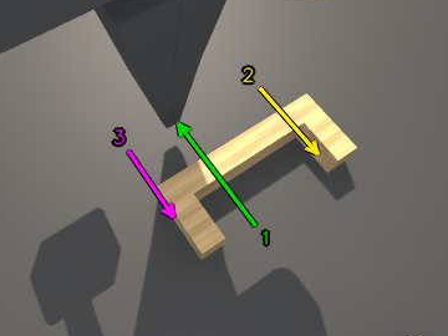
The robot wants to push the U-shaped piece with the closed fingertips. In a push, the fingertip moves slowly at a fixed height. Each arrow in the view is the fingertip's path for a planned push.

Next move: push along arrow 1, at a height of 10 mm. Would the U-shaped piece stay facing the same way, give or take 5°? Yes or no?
No
